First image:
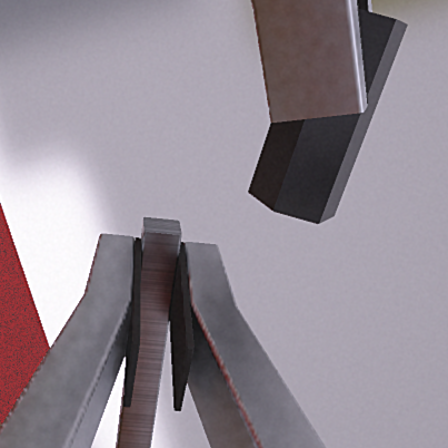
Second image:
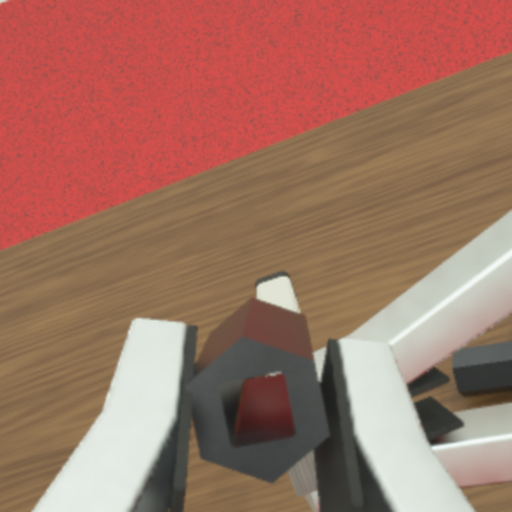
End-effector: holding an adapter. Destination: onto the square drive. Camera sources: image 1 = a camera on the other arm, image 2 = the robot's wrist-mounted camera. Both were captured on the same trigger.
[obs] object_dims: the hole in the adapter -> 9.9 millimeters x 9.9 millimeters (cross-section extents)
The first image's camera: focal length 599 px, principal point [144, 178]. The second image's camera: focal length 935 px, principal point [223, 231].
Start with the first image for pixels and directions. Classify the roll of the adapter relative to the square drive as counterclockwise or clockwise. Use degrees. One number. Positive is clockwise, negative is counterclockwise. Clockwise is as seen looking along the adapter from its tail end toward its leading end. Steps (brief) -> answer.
Across its leading end, its midline runs from [250, 193] to [331, 216]
Matched to the square drive, that would run from [250, 195] to [329, 214]
So it's rolled about 8° clockwise
Final answer: 8
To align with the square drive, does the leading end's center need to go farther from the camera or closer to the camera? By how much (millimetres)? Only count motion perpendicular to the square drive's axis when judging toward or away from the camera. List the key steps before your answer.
The first image: leading end at [290, 205], square drive at [162, 225]
The second image: leading end at [263, 351], square drive at [311, 471]
Let g be the gap along the axis, d the offset away from the first image's camera, and s the offset to the right in the first image
s ≈ 30.8 mm
In the first image it looks 9.5 mm out along the axis: 0.92 g + 0.38 d - 0.04 s = 9.5
In the second image it looks -4.8 mm across the axis (right is positive): -1.0 d + 0.07 s = -4.8
Solving: g = 8.8 mm, d = 7.0 mm
Final answer: 7.0 mm closer
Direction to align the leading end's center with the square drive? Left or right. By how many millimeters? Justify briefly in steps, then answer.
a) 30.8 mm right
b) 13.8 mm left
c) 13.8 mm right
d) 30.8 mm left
Leading end at [290, 205], square drive at [162, 225]
Gap along the axis ≈ 8.8 mm
Pushed straight on, it lands at [284, 237]
Its miss has a component of 122.0 px right
Scale that way ≈ 3.96 px/mm
Offset = 122.0 / 3.96 = 30.8 mm
Final answer: d
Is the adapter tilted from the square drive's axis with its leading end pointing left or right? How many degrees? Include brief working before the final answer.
Leading end at [290, 205]
30 mm back along its center line: [331, 90]
If it were straight, that would be at [314, 87]
The difference has a component of 17.8 px right
At about 4.34 px/mm, that's 17.8 / 4.34 = 4.1 mm
Its tail end leans asin(4.1 / 30) = 8° that way, so its leading end points left
Final answer: 8° left
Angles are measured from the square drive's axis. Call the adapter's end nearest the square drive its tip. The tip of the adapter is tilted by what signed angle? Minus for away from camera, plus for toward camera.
+2°
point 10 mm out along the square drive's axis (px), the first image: [167, 188]
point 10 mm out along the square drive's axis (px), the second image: [315, 492]
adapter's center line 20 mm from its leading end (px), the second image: [261, 371]
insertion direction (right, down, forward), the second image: [0.01, -0.18, 0.98]
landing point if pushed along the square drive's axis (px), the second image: [261, 338]
